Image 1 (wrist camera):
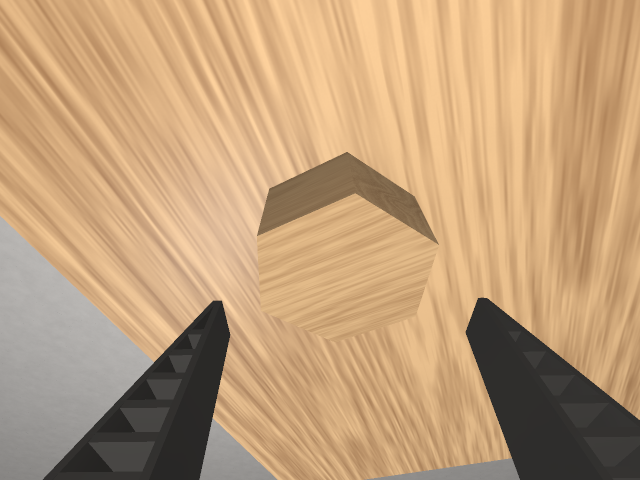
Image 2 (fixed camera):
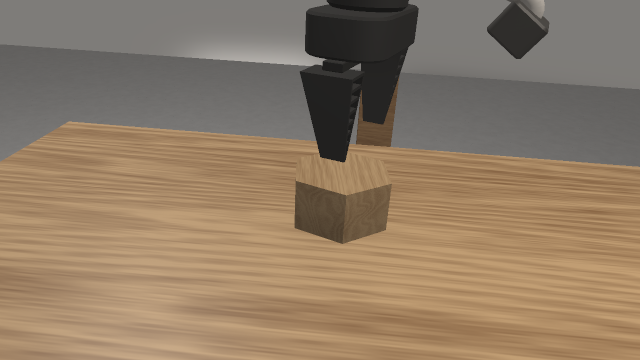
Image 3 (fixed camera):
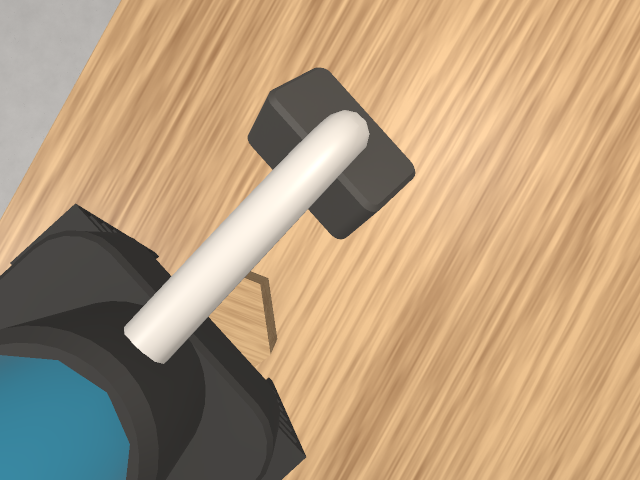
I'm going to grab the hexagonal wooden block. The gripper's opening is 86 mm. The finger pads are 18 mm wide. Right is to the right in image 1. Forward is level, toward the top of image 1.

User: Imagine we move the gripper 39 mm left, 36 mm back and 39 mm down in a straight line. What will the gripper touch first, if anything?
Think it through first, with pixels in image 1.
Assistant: Path of the gripper's tip: (348, 317) to (263, 306)
Height above the table: 70 mm to 31 mm
After 49 mm, a finger hits the hexagonal wooden block at (372, 294).
Answer: The hexagonal wooden block
